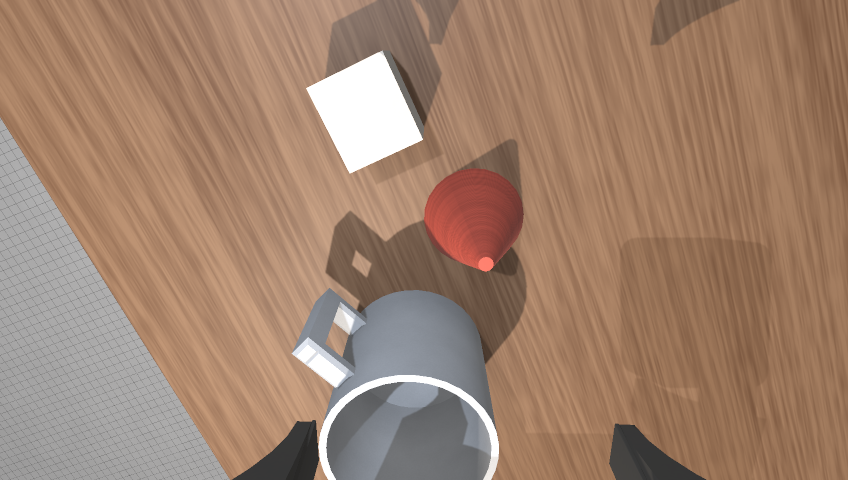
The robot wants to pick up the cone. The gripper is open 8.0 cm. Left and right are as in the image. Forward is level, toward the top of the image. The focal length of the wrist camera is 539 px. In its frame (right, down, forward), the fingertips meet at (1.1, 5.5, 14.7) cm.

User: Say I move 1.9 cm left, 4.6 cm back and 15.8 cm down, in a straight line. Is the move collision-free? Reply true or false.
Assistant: false

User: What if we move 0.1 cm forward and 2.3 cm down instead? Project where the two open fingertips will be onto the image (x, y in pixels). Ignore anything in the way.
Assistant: (331, 388) and (588, 391)

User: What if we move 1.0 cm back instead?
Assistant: (319, 468) and (607, 472)

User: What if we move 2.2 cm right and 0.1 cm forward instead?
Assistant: (398, 436) and (693, 440)
